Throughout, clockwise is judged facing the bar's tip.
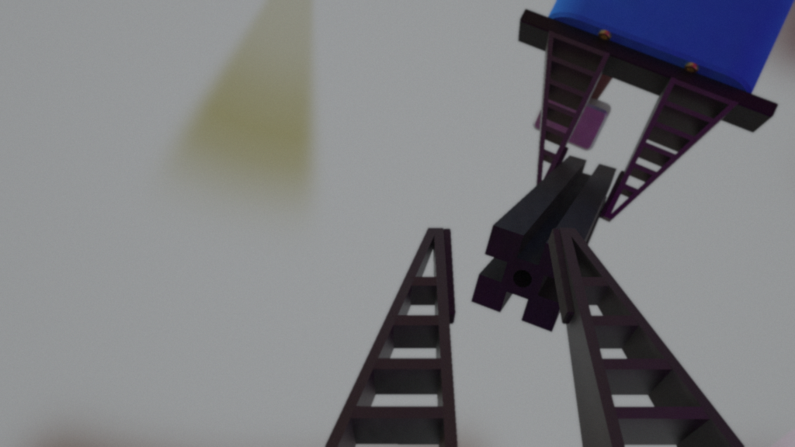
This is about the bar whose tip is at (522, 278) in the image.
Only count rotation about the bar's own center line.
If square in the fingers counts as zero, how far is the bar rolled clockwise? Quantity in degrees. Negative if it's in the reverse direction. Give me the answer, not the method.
-7.8
